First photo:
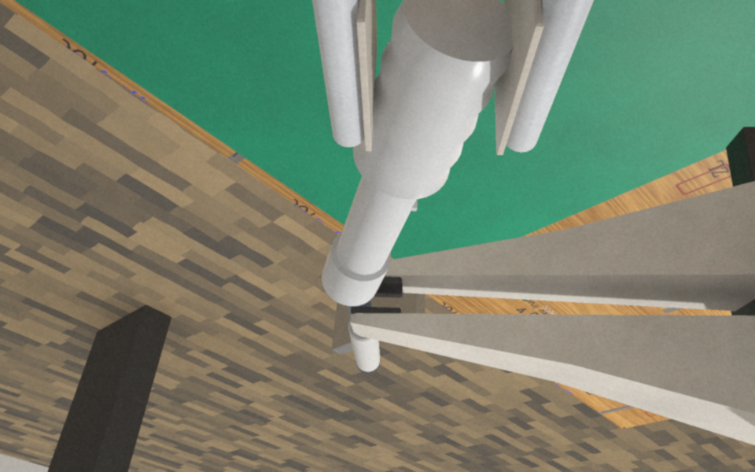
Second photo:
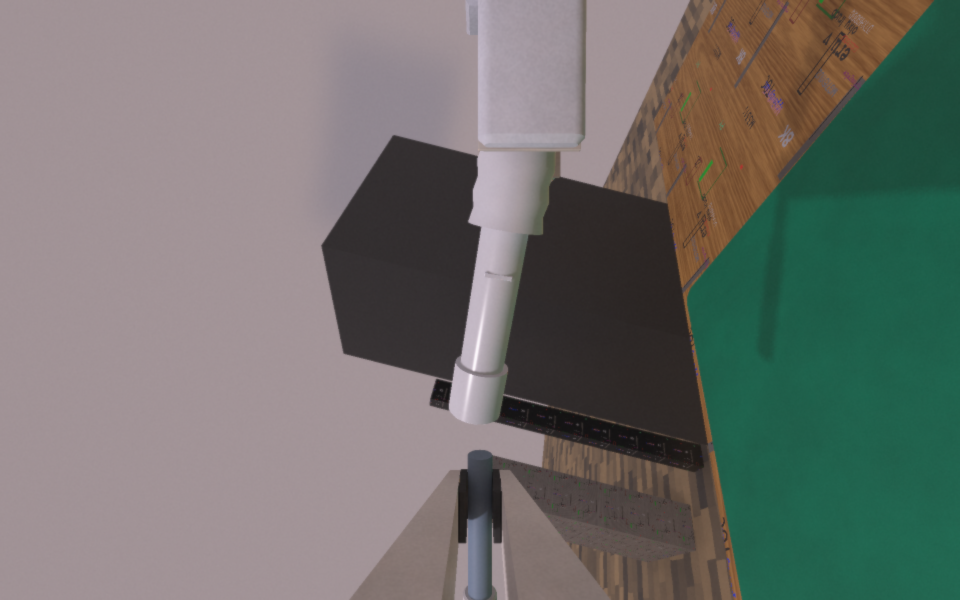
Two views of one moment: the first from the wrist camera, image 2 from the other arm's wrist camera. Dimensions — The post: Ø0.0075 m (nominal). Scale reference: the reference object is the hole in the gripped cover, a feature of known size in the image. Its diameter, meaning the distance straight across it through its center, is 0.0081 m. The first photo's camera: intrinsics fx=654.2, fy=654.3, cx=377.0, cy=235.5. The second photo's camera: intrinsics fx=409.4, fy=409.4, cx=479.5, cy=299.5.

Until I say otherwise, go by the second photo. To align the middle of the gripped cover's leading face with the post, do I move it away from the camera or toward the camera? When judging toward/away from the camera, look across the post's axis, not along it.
toward
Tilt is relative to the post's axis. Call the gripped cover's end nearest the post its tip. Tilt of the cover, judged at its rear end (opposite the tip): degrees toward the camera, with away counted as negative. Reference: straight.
14°
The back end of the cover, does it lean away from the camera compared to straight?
No
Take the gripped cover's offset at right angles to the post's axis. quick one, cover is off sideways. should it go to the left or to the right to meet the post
to the right
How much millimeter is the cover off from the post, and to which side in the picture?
1.8 mm to the left
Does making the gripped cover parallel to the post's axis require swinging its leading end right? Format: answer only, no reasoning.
yes
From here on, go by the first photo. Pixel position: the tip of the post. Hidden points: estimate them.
(357,289)
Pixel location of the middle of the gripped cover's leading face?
(349,280)
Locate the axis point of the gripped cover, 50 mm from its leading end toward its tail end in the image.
(394,175)
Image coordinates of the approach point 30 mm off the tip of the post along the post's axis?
(351,252)
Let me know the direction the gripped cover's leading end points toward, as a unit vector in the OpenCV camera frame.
[-0.22, 0.50, 0.84]
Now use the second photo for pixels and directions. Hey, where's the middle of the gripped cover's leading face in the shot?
(474,410)
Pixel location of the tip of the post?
(479,454)
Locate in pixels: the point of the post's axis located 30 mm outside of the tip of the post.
(479,357)
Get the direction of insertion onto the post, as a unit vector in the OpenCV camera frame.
[0.00, 1.00, 0.04]
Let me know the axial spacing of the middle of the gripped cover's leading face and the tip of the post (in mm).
13.3 mm
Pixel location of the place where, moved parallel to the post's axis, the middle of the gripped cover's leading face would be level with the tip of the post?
(474,452)
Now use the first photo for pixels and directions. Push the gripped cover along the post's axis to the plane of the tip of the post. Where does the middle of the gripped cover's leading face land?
(352,294)
